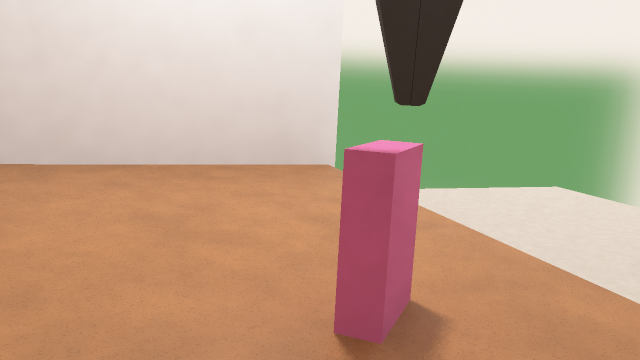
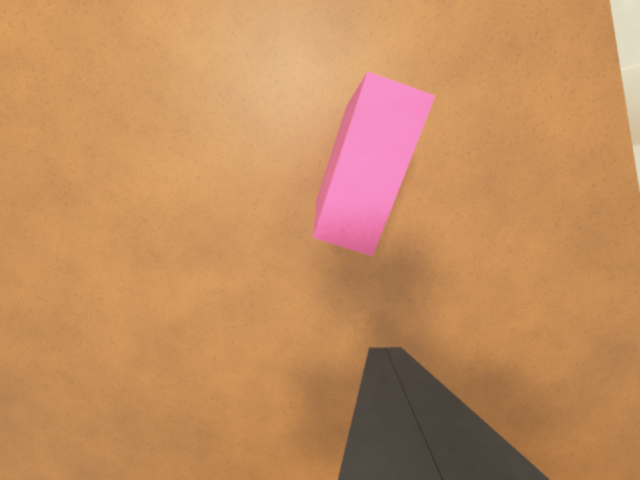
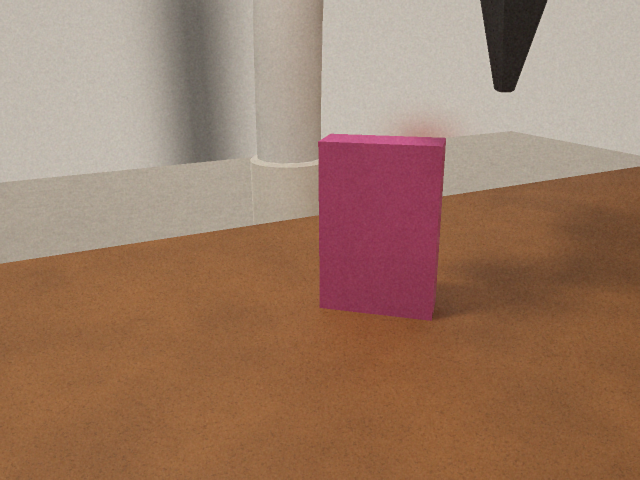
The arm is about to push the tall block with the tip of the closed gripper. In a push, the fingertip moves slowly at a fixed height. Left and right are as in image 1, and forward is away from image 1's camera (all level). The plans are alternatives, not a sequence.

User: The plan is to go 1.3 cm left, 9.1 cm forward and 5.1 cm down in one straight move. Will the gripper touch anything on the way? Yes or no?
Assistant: Yes

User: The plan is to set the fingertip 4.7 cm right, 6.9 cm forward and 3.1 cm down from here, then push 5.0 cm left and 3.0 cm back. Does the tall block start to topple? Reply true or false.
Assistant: true

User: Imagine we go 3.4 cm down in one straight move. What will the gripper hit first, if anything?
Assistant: Nothing

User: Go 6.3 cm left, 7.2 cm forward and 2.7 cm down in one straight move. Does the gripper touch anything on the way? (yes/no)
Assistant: no

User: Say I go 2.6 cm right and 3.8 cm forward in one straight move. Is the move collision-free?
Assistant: Yes.
